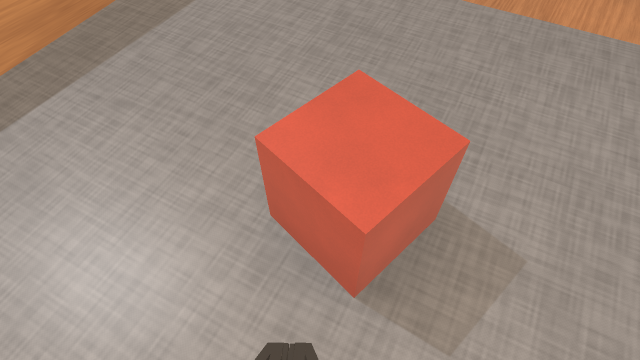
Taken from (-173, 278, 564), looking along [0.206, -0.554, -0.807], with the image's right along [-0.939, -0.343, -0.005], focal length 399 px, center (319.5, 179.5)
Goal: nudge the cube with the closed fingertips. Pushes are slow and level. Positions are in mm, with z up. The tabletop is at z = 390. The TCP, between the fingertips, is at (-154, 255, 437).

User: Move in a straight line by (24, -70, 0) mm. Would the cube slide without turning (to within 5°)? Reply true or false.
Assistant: false
